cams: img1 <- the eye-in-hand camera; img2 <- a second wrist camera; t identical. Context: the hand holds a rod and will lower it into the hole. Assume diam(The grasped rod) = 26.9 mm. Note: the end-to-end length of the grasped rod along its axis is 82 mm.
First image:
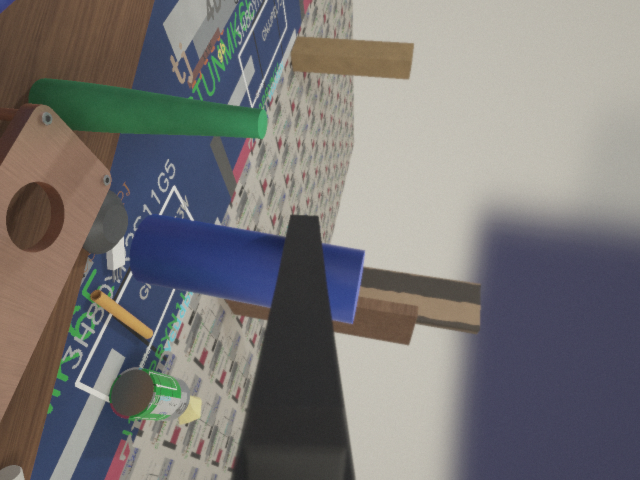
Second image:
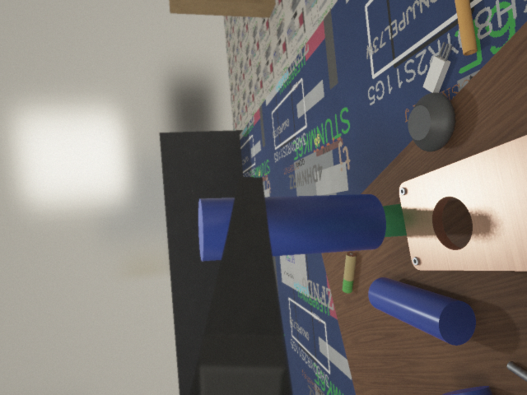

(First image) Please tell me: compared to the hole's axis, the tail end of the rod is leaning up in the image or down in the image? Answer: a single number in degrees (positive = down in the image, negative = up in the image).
2
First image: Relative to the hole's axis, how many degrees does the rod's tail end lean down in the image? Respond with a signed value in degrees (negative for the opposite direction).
2
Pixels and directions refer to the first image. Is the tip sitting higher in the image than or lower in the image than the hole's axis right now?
Lower
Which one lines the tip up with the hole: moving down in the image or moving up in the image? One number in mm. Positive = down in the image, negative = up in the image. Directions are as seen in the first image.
-5.4
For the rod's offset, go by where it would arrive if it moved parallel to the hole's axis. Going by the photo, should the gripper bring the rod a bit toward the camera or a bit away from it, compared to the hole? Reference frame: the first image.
A bit toward the camera, 3.1 mm.
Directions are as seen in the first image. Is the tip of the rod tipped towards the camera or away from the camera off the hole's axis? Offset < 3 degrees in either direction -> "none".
none
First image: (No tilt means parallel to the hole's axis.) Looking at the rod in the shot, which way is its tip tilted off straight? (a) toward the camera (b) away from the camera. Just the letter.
a
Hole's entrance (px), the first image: [37, 217]
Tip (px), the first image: [149, 248]
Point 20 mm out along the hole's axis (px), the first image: [81, 223]
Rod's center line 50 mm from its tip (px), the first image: [274, 271]
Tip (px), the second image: [370, 221]
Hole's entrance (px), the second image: [450, 223]
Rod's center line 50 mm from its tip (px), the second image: [271, 226]
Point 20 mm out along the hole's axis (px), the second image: [418, 226]
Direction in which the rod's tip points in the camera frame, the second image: [0.97, -0.03, 0.24]
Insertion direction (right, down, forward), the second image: [0.97, -0.08, 0.24]
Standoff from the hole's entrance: 48.8 mm
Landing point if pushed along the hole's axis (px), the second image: [454, 213]
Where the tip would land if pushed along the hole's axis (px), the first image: [41, 231]
